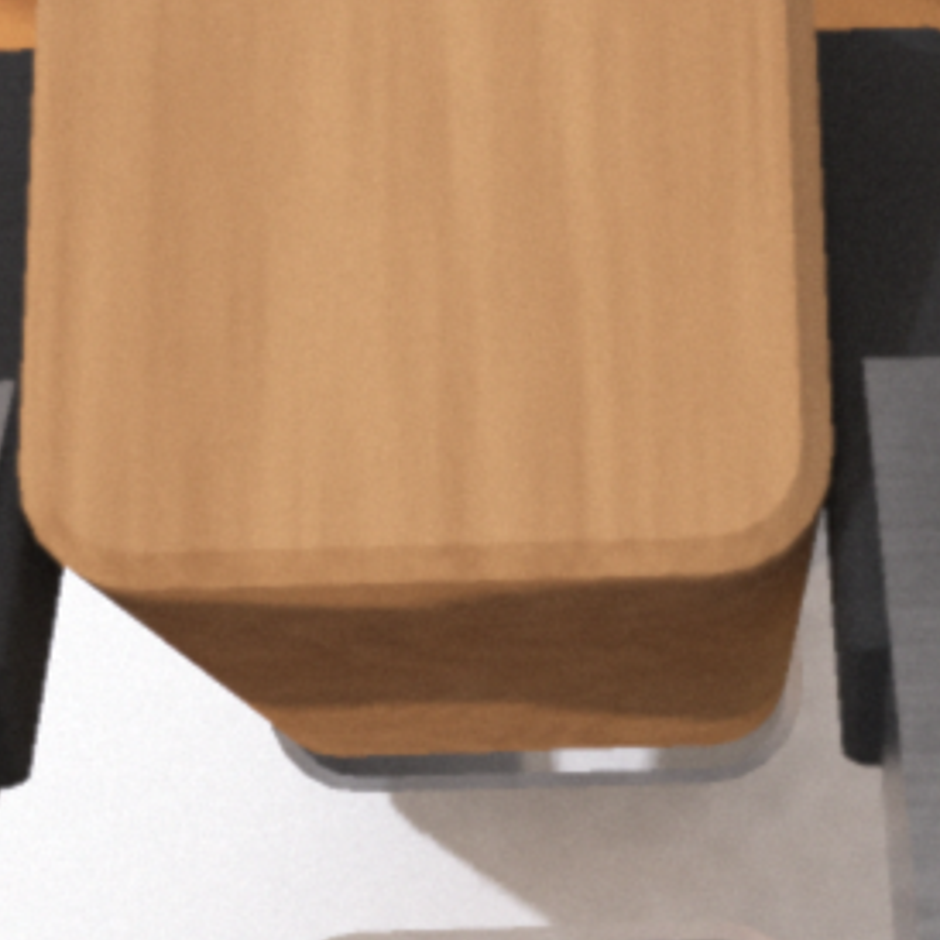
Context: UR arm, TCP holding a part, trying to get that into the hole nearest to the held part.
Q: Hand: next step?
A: It's lined up and straight, so push it straight in.
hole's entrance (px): [533, 516]
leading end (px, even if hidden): [524, 490]
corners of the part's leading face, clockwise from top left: [291, 265], [753, 252], [768, 725], [285, 738]
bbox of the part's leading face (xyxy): [285, 252, 768, 738]
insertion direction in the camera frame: [0.00, 0.32, 0.95]
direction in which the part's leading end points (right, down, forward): [0.00, 0.32, 0.95]
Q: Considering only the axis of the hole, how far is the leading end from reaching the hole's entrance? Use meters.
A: Can't tell exactly from nearly end-on: about 0.0010 to 0.0230 m. A look from the side would help.
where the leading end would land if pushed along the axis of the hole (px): [533, 517]
